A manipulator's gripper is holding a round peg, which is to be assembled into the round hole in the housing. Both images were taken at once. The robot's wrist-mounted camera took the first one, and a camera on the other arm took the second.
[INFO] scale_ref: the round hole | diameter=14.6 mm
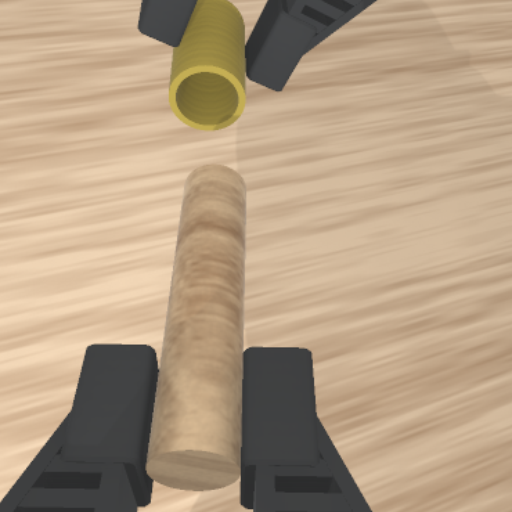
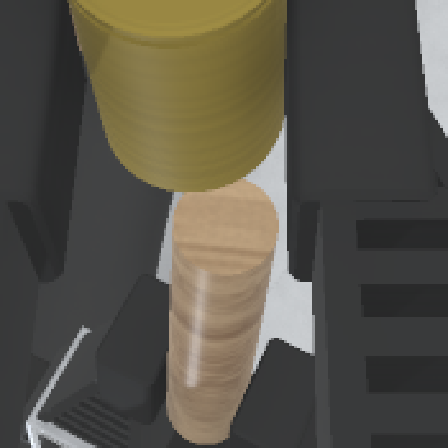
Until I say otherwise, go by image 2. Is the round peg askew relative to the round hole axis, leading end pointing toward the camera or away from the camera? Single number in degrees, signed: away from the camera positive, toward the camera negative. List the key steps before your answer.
Leading end at [225, 223]
50 mm back along its center line: [208, 378]
If it were straight, that would be at [235, 340]
The difference has a component of 35.7 px toward the camera
At about 6.77 px/mm, that's 35.7 / 6.77 = 5.3 mm
Its tail end leans asin(5.3 / 50) = 6° that way, so its leading end points away from the camera
So: 6
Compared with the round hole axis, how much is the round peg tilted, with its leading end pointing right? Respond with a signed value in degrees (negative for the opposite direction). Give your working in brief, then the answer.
Leading end at [225, 223]
50 mm back along its center line: [208, 378]
If it were straight, that would be at [235, 340]
The difference has a component of 30.0 px left
At about 6.47 px/mm, that's 30.0 / 6.47 = 4.6 mm
Its tail end leans asin(4.6 / 50) = 5° that way, so its leading end points right
So: 5
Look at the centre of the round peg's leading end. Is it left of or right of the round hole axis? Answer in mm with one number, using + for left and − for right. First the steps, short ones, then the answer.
Leading end at [225, 223], round hole at [193, 105]
Gap along the axis ≈ 28.6 mm
Pushed straight in, it lands at [217, 115]
Its miss has a component of 22.0 px right
Scale that way ≈ 10.32 px/mm
Offset = 22.0 / 10.32 = 2.1 mm
So: -2.1
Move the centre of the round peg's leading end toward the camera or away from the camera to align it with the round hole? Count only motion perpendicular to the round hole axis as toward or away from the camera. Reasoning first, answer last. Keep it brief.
Image 2: leading end at [225, 223], round hole at [193, 105]
Image 1: leading end at [215, 190], round hole at [207, 99]
Let g be the gap along the axis, d the offset away from image 2's camera, and s the offset to the right in image 2
s ≈ 2.1 mm
In image 2 it looks 14.2 mm out along the axis: 0.45 g - 0.89 d + 0.02 s = 14.2
In image 1 it looks 17.2 mm out along the axis: 0.61 g + 0.71 d + 0.37 s = 17.2
Solving: g = 28.6 mm, d = -1.4 mm
So: Away
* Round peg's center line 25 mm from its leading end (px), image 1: [208, 279]
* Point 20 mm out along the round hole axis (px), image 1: [204, 160]
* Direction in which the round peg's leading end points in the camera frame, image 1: [0.01, -0.76, 0.65]
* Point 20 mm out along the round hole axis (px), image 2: [203, 186]
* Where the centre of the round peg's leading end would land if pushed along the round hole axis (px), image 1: [218, 99]
